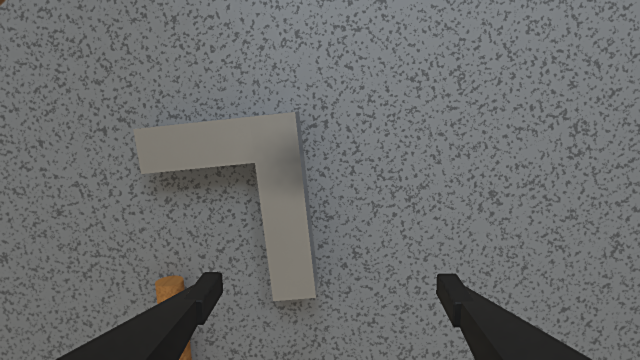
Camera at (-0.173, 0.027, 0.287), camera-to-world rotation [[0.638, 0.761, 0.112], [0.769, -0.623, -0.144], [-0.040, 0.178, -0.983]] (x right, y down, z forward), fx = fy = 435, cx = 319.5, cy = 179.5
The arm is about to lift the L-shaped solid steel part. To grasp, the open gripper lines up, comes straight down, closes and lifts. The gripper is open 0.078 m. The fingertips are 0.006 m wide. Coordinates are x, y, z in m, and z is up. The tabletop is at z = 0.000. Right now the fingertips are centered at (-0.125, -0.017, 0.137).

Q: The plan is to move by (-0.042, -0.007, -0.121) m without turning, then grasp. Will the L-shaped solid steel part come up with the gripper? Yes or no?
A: No

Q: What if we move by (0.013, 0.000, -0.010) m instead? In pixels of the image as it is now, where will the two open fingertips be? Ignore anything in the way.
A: (251, 296) and (450, 297)

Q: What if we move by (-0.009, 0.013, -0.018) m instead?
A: (244, 229) and (439, 229)
